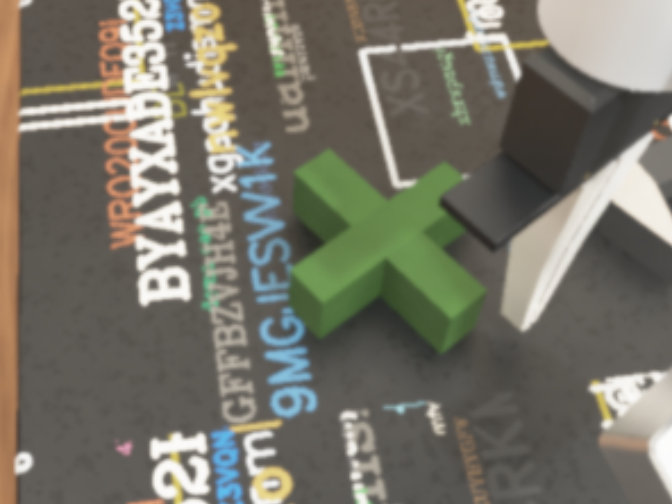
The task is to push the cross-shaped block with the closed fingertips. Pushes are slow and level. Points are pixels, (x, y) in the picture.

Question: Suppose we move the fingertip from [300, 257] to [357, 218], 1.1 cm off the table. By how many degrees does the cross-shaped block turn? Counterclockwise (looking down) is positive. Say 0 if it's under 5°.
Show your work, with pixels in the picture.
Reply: In the picture, it goes mostly right.
The center of mass is at [383, 248]. Projected to the push's height, it's at [382, 252].
The push's line passes above the center of mass.
Pushing right, above the center of mass, turns it clockwise.
Answer: -21
